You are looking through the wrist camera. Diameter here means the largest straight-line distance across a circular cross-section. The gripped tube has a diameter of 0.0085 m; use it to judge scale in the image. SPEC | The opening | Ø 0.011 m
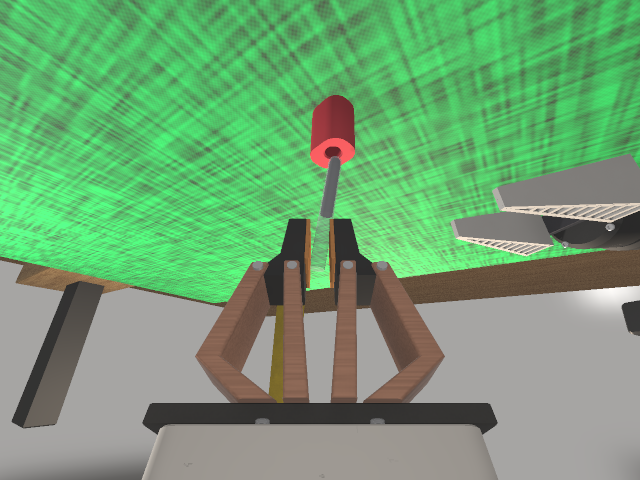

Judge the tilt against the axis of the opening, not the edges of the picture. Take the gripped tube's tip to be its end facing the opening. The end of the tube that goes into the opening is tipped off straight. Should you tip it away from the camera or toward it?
toward
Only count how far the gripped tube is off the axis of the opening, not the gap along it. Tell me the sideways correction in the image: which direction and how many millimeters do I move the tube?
Left, 2.0 mm
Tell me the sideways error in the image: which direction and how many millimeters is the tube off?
Right, 2.0 mm
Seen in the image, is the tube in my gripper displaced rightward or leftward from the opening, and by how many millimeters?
Rightward, 2.0 mm
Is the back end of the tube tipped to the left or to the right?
left
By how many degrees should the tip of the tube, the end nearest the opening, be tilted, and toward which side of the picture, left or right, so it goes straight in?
7° to the left
